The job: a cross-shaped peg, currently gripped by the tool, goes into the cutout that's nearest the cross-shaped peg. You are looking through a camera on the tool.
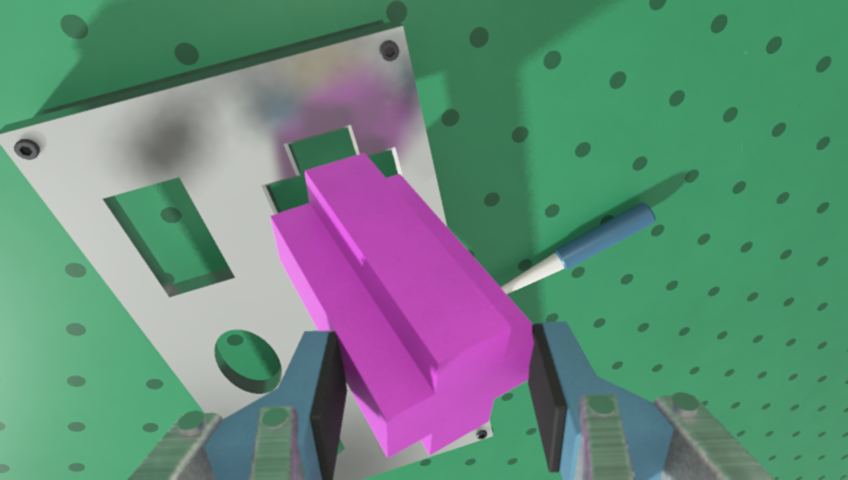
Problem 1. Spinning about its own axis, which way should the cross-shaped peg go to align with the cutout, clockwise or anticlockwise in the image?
It should go anticlockwise.
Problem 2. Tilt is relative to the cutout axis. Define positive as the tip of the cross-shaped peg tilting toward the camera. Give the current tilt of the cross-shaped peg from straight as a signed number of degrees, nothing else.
10
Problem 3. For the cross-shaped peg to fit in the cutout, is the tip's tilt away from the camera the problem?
No
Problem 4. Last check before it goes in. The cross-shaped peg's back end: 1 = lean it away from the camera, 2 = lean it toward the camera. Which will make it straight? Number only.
2
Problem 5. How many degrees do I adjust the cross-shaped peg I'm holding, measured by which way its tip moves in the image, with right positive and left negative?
18°
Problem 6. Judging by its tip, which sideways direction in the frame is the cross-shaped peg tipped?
Left
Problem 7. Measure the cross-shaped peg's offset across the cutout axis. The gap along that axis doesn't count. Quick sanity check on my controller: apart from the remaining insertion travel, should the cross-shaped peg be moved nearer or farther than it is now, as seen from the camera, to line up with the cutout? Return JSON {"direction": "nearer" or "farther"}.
{"direction": "farther"}
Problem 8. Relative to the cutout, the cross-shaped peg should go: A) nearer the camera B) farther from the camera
B
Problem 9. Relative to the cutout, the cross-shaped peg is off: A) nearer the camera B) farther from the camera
A
